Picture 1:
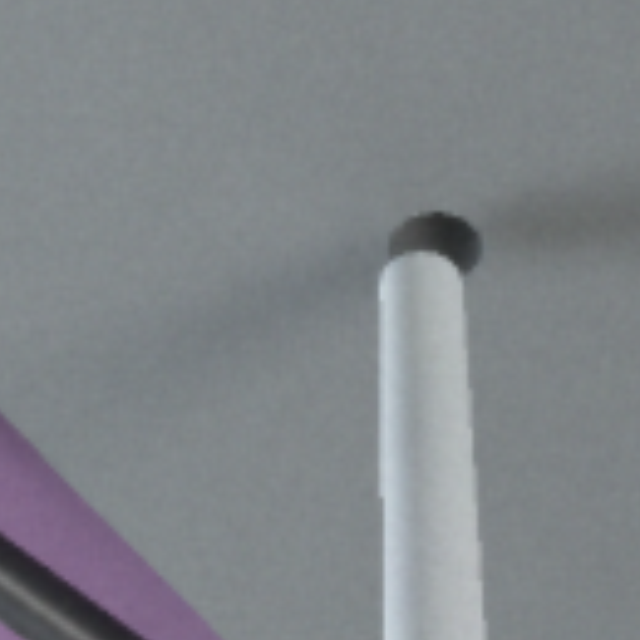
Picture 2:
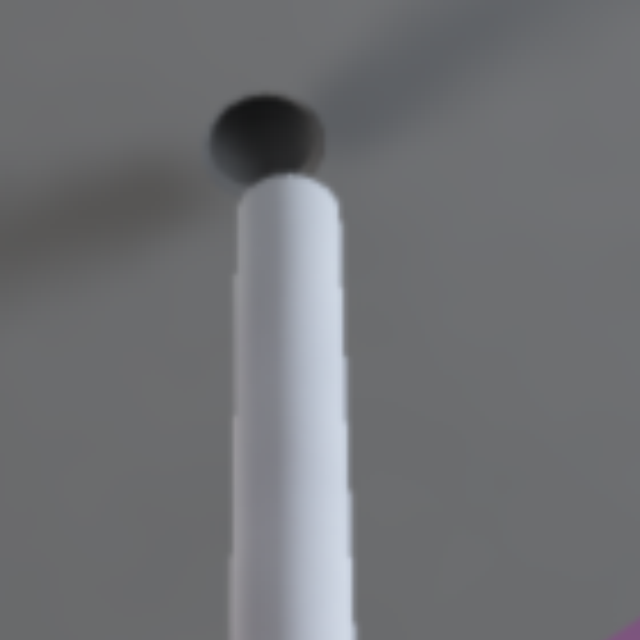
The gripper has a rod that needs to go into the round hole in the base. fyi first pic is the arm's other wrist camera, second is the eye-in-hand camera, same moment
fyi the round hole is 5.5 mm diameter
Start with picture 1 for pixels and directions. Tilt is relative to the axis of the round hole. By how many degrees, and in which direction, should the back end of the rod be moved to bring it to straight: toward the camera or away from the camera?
5°, away from the camera

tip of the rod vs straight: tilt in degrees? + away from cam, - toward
+5°

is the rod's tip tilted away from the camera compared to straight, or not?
yes

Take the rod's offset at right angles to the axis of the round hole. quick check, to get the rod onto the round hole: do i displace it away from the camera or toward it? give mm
away from the camera, 1 mm

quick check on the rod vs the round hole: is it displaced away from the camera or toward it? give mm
toward the camera, 1 mm

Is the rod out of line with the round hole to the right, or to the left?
left

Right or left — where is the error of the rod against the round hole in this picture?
Left

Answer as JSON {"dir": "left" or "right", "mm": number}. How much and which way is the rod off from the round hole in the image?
{"dir": "left", "mm": 1}

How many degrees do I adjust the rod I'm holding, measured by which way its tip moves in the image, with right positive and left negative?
6°

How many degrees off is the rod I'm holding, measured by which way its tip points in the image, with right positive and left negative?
-6°

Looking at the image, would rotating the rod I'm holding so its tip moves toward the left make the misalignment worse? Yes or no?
Yes
